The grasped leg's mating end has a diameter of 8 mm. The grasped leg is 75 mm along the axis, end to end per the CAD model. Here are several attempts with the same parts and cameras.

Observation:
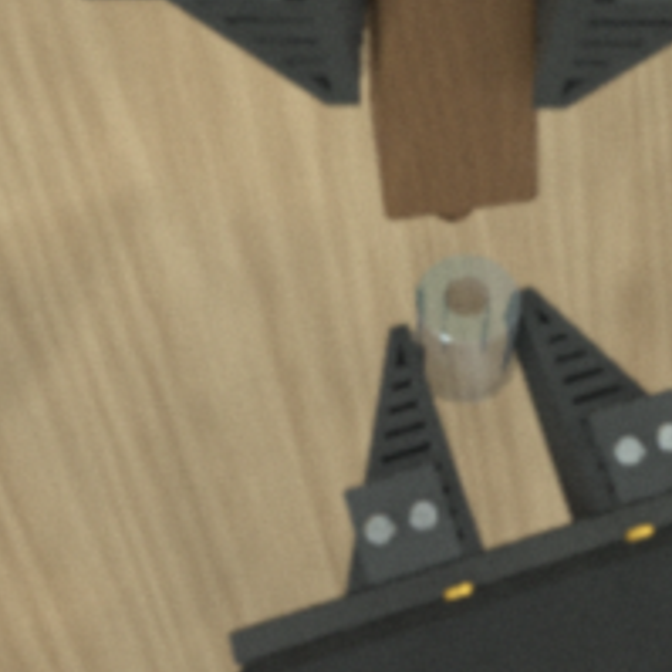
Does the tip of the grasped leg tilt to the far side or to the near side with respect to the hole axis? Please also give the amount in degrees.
11 degrees to the far side

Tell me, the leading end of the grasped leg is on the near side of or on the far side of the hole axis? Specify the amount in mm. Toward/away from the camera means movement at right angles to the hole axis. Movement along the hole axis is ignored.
2.0 mm to the far side

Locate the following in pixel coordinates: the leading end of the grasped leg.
[452, 202]

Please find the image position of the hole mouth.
[467, 296]

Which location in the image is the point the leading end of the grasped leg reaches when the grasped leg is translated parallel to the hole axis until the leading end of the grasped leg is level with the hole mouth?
[449, 287]

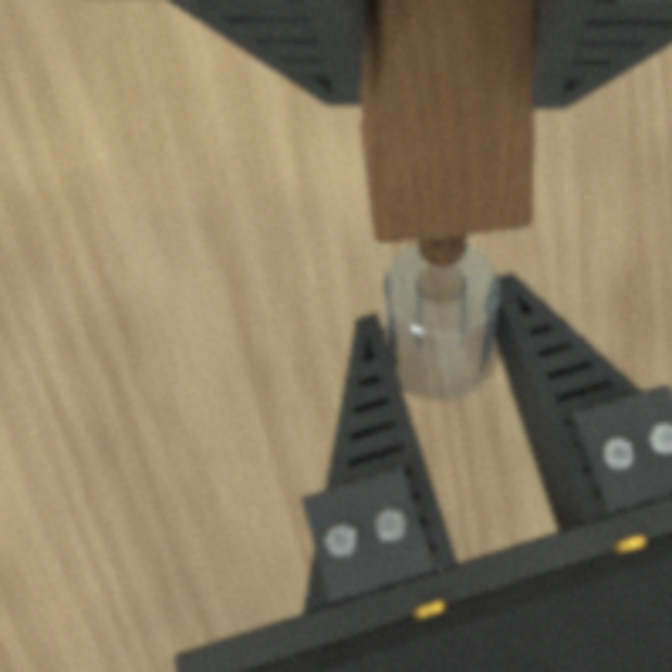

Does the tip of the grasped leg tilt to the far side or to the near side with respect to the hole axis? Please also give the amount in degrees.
0 degrees

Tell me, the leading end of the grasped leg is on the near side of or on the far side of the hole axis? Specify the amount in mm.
0.0 mm

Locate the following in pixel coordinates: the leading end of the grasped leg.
[442, 248]

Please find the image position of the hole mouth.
[441, 284]

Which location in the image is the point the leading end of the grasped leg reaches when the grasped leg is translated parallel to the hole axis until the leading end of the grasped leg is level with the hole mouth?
[441, 284]

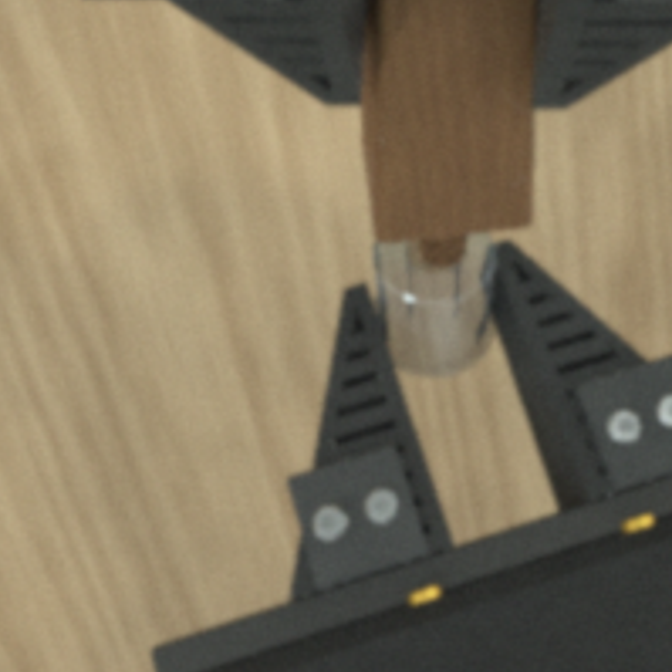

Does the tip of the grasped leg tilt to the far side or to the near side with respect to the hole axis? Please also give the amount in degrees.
0 degrees

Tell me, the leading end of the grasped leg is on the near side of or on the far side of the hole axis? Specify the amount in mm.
0.3 mm to the far side

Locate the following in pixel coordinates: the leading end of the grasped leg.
[442, 248]

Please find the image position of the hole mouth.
[433, 250]

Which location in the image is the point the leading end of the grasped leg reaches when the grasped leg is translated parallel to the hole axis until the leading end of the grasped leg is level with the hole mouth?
[442, 249]
